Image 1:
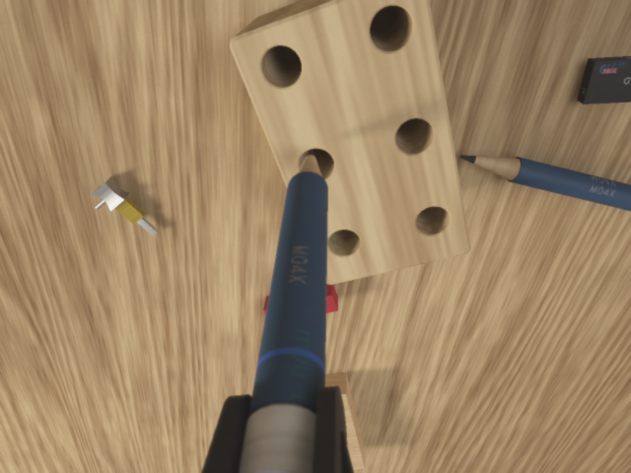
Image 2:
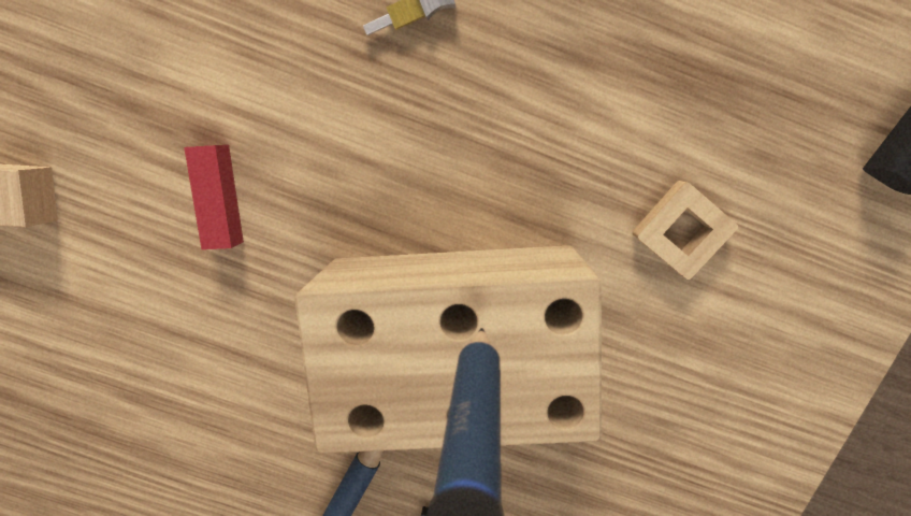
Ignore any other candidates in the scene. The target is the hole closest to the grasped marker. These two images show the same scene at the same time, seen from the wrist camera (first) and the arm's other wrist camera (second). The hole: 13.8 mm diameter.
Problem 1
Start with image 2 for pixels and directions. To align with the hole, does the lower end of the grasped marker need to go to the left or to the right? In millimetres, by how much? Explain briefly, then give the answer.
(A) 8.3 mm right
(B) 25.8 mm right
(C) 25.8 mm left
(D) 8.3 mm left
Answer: Leading end at [481, 329], hole at [458, 322]
Gap along the axis ≈ 5.6 mm
Pushed straight in, it lands at [481, 323]
Its miss has a component of 22.9 px to the right
Scale that way ≈ 2.76 px/mm
Offset = 22.9 / 2.76 = 8.3 mm
Final answer: D

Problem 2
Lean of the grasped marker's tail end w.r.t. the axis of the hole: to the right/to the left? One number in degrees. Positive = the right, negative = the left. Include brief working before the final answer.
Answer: Leading end at [481, 329]
50 mm back along its center line: [476, 395]
If it were straight, that would be at [484, 396]
The difference has a component of 8.4 px to the left
At about 3.8 px/mm, that's 8.4 / 3.8 = 2.2 mm
Its tail end leans asin(2.2 / 50) = 3° that way, so its leading end points to the right
Final answer: -3

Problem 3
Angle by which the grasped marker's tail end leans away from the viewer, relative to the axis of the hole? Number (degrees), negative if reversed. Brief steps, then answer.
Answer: If it were straight, the grasped marker would be seen about 21° from end-on
It's seen about 20° from end-on
Its tail end leans 21 - 20 = 1° toward the viewer, so its leading end points away from the viewer
Final answer: -1

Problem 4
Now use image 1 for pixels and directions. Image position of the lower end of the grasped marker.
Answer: [311, 151]

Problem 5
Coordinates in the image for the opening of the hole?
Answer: [316, 165]

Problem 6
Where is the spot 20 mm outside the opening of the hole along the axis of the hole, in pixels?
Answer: [314, 189]

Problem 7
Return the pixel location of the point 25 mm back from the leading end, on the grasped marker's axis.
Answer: [308, 185]

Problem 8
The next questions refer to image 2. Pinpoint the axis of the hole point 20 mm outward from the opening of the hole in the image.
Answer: [457, 343]

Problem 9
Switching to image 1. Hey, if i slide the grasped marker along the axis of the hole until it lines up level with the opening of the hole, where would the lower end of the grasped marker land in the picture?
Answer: [312, 145]
